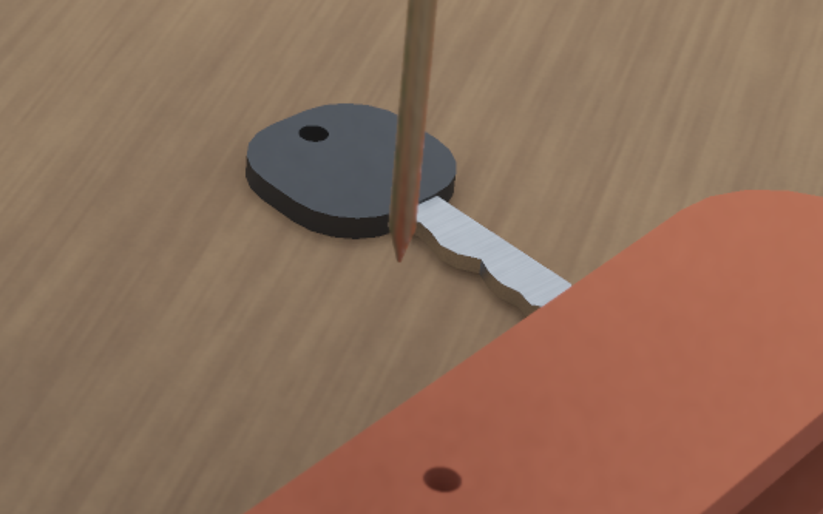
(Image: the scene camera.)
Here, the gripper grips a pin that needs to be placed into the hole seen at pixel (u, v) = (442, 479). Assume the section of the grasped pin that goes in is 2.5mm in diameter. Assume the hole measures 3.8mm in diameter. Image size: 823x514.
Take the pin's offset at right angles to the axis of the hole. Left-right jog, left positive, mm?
-6.4 mm

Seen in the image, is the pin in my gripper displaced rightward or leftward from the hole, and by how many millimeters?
Leftward, 6.4 mm

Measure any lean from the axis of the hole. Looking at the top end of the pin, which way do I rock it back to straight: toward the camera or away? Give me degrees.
Toward the camera, 3°
